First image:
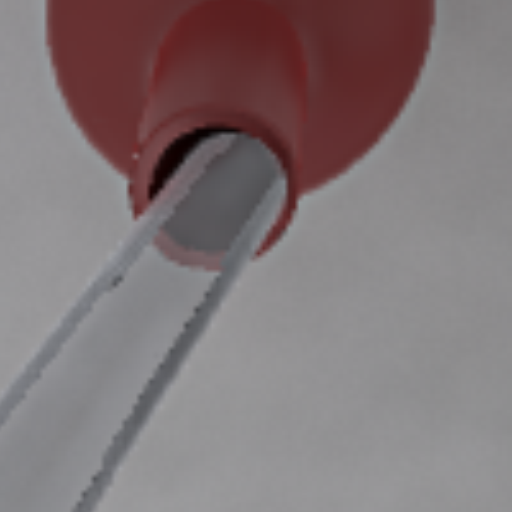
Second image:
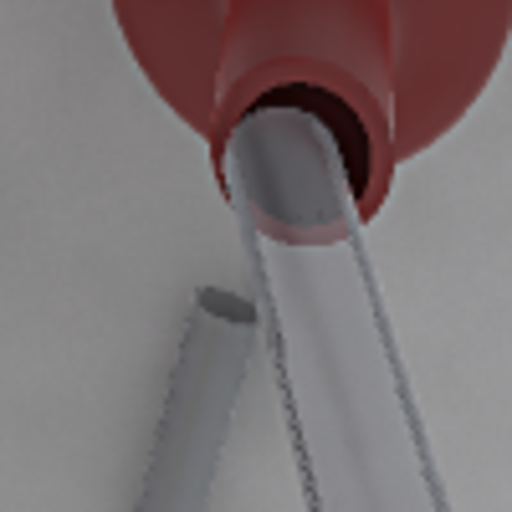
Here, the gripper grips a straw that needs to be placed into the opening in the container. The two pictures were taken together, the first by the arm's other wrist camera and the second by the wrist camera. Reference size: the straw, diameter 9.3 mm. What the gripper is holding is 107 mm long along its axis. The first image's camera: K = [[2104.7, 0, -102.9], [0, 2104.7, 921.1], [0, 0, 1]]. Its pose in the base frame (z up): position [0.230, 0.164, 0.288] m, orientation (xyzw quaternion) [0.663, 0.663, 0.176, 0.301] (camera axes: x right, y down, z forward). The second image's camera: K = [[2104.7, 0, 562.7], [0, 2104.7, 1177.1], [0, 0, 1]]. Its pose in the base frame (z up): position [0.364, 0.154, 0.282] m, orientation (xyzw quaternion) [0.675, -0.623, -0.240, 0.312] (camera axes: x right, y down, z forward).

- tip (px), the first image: [232, 188]
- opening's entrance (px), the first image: [213, 190]
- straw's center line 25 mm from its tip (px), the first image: [166, 282]
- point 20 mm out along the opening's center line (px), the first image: [200, 283]
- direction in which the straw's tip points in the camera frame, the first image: [0.32, -0.56, 0.77]
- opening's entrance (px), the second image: [302, 156]
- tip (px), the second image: [281, 166]
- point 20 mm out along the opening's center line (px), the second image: [297, 261]
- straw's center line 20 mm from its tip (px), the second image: [318, 294]
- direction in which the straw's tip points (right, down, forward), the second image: [-0.22, -0.77, 0.61]
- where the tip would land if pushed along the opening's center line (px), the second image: [282, 161]
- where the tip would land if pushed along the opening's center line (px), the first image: [232, 184]
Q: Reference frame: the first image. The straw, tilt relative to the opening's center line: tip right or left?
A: right
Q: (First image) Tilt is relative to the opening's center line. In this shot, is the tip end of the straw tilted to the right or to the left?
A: It's tilted to the right.
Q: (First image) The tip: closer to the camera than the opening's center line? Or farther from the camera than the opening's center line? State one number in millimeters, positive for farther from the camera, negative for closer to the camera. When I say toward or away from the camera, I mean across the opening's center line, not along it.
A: -0.7
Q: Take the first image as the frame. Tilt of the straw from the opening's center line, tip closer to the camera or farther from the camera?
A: farther
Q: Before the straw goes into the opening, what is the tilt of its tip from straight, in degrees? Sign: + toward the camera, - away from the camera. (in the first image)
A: -3°
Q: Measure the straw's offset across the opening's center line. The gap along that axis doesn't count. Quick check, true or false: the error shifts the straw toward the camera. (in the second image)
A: False
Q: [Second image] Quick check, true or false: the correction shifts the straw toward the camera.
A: True
